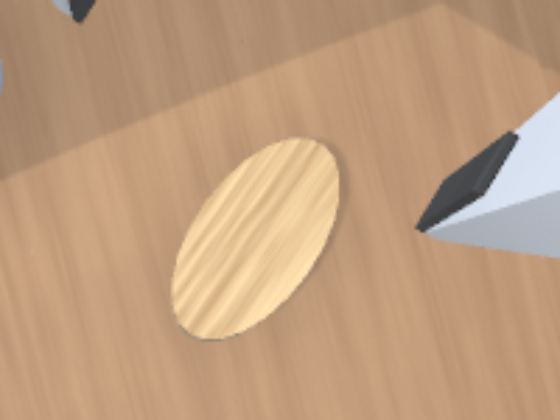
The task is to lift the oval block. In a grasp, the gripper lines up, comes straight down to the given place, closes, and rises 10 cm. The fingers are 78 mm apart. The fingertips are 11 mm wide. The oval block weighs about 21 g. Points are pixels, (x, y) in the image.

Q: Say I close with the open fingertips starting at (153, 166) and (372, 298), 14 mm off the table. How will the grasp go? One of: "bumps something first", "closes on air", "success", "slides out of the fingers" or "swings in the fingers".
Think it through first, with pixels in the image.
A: Way in: clear.
The fingers overlap it by 3 mm from their tips.
Width at the pads: 36 mm
Once gripped, the pads press on it head-on.
Weight: about 21 g
Center of mass: (253, 243), 3 mm horizontally from the middle of where it's gripped
The pads can hold that.
Answer: success
